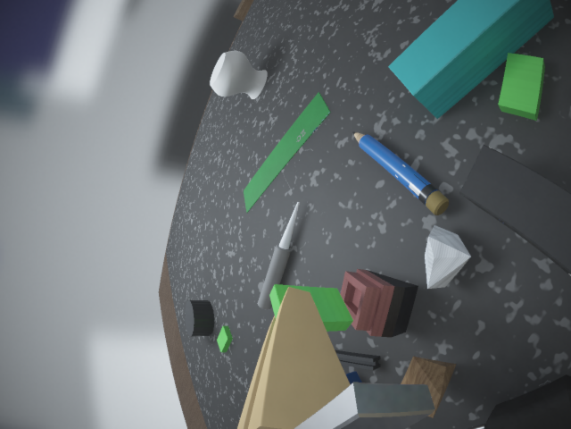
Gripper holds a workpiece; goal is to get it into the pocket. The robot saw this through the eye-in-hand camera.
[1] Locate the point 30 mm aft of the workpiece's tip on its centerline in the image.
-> (282, 307)
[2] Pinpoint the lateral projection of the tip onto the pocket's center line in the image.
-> (333, 295)
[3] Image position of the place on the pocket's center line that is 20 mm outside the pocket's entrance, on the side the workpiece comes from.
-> (314, 293)
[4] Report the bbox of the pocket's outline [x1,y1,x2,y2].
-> [341, 281, 360, 316]
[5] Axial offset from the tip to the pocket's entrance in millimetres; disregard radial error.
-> 9.8 mm
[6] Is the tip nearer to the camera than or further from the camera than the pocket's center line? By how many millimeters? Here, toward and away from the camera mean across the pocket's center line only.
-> Nearer, 17.1 mm
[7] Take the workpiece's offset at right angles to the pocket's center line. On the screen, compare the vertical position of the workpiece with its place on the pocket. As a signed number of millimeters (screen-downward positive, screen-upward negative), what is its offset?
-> +5.9 mm
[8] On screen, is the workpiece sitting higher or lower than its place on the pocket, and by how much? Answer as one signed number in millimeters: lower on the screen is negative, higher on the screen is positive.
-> -5.9 mm
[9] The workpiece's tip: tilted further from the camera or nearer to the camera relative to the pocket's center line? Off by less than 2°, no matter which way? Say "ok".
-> Further
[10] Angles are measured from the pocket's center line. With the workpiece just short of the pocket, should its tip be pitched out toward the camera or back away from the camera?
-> Out toward the camera
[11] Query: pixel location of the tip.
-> (341, 308)
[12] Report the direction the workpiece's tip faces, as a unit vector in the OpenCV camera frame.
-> [0.91, 0.16, 0.39]
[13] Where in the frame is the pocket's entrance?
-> (350, 297)
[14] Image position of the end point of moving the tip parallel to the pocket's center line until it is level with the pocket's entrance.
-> (361, 310)
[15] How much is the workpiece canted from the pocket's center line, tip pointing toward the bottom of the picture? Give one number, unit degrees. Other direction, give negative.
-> -4.7
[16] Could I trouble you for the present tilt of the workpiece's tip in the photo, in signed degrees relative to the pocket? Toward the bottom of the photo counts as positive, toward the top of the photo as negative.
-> -4.7°
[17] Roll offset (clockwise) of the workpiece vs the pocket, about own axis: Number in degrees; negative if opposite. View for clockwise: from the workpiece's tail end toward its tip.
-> 28.9
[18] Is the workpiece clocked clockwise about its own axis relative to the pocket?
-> Yes
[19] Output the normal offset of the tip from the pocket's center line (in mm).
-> 18.1 mm
